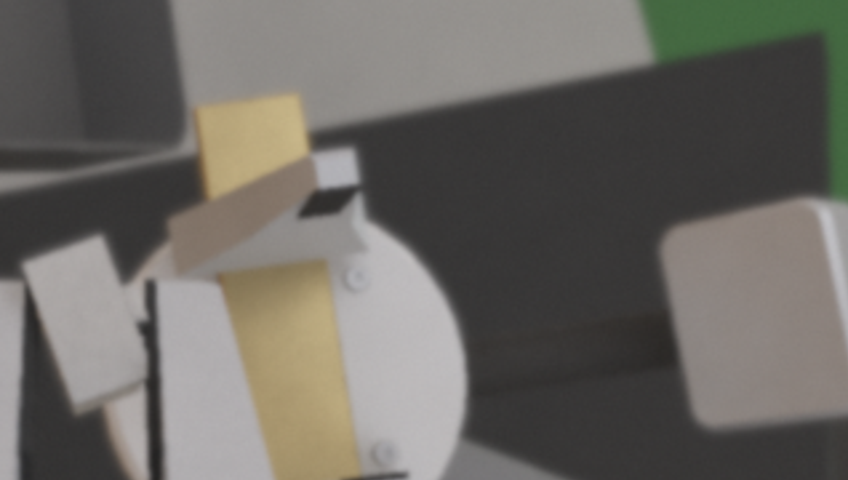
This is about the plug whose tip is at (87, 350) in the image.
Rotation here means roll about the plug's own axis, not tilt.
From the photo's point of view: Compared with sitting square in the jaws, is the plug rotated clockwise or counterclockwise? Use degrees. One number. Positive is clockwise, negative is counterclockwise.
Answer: -20

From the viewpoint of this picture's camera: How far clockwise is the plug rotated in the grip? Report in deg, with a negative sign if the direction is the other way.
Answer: -20

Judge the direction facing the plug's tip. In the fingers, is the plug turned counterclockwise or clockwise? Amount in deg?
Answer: clockwise, 20°

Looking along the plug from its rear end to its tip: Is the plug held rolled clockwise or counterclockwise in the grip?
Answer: counterclockwise

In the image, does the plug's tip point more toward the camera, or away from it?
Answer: away
